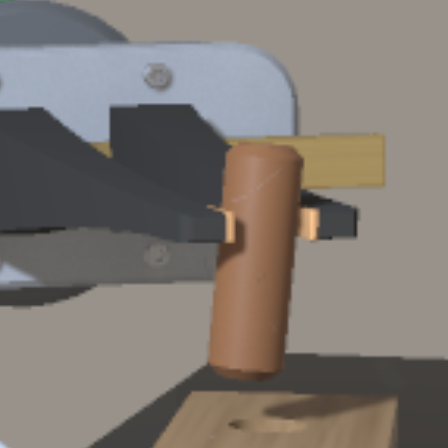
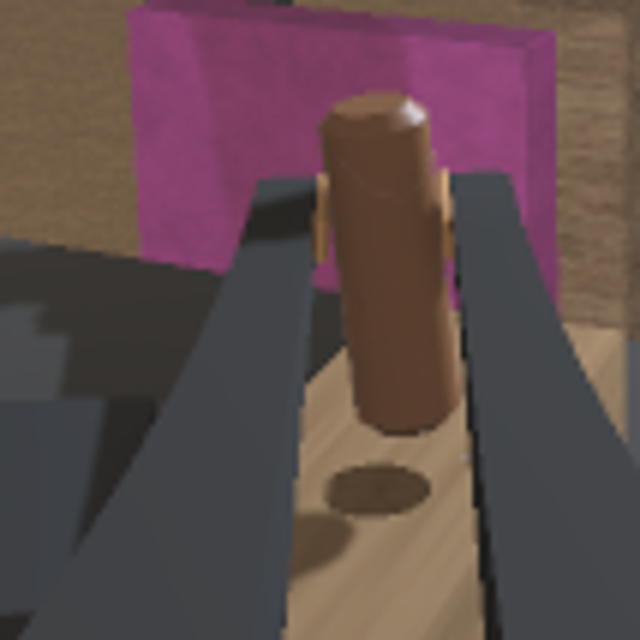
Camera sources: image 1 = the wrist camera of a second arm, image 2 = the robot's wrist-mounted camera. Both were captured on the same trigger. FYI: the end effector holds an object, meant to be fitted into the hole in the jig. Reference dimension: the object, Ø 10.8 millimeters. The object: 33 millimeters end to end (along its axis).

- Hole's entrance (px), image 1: (268, 425)
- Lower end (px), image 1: (244, 376)
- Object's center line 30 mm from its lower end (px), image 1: (263, 168)
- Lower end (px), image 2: (410, 420)
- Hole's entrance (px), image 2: (375, 490)
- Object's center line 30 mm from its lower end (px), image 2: (374, 136)
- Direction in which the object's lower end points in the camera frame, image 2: [0.11, 0.97, 0.21]
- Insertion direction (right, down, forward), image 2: [0.02, 0.98, 0.21]
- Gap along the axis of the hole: 0.0073 m
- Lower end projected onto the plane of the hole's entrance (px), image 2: (411, 486)
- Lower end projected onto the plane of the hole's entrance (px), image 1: (244, 426)
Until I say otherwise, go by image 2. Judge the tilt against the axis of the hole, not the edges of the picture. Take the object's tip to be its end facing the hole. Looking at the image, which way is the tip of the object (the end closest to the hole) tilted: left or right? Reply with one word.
right
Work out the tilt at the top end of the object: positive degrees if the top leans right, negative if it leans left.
-5°
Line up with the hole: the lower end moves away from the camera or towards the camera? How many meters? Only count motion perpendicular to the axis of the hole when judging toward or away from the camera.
Towards, 0.0004 m
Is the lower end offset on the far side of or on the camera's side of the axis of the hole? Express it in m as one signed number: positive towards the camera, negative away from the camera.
-0.0004
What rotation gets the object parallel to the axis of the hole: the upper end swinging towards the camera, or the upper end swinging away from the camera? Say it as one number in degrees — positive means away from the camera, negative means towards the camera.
0
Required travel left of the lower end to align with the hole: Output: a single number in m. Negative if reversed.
0.0037
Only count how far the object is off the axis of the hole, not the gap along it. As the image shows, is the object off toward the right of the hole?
Yes
